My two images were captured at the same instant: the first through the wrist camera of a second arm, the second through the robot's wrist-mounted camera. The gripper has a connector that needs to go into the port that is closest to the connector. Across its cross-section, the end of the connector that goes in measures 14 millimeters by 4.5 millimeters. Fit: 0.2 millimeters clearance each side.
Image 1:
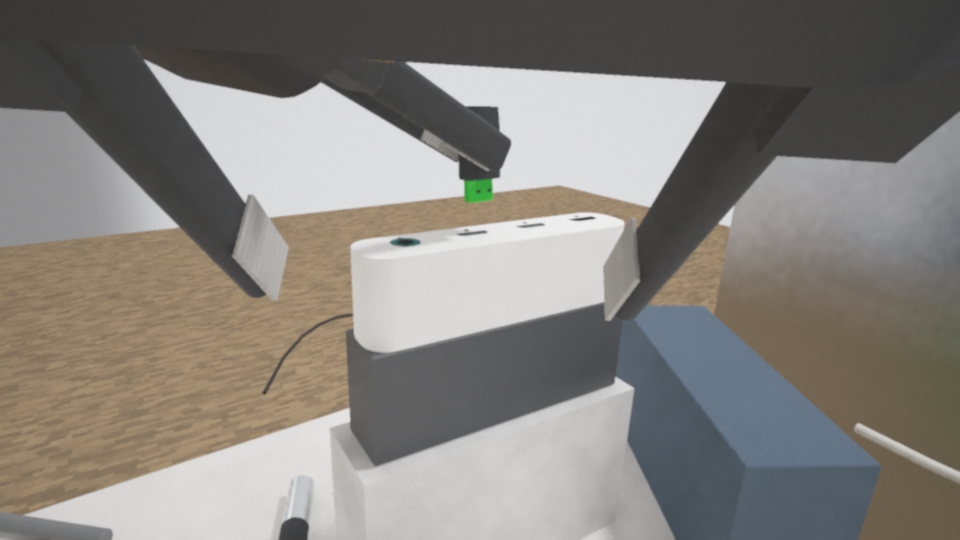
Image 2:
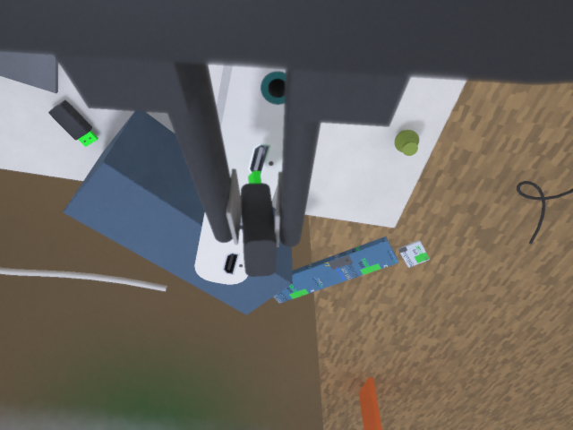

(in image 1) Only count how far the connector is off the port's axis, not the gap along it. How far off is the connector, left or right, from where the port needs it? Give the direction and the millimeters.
2.7 mm right
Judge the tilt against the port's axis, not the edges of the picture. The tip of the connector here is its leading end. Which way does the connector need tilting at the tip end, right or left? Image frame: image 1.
Left
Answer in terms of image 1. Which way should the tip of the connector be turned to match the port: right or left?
Left
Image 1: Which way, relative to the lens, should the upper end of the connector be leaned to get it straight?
Toward the lens
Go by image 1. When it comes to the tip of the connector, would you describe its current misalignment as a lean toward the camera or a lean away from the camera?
Toward
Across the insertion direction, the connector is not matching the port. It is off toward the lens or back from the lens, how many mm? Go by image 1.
Back from the lens, 1.5 mm.
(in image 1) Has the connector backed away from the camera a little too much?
Yes
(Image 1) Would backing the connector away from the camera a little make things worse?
Yes
